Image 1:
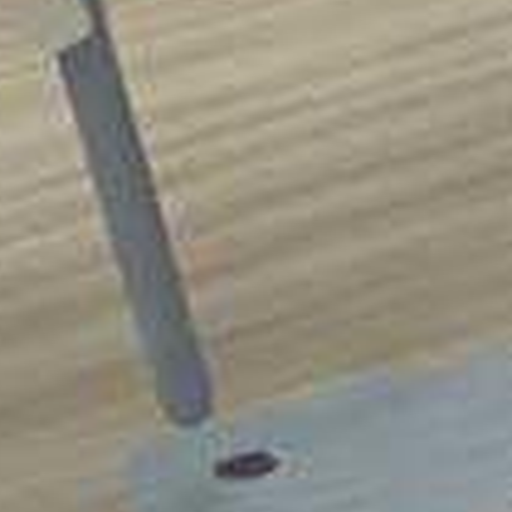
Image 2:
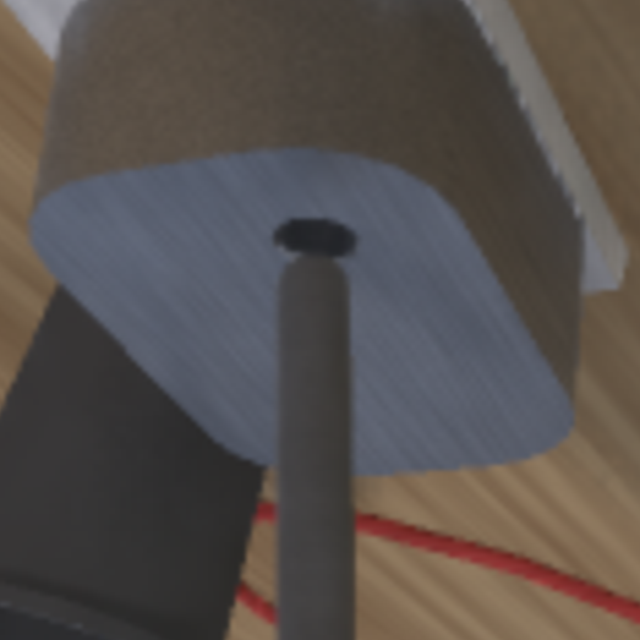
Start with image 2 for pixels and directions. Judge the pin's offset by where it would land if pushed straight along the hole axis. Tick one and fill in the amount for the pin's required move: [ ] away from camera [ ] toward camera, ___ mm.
Away from camera, 4 mm
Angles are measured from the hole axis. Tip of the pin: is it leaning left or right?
Left.
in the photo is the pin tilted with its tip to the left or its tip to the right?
left
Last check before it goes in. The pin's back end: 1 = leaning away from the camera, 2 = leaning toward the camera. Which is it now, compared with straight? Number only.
2
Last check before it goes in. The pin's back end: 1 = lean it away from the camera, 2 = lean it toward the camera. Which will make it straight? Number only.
1
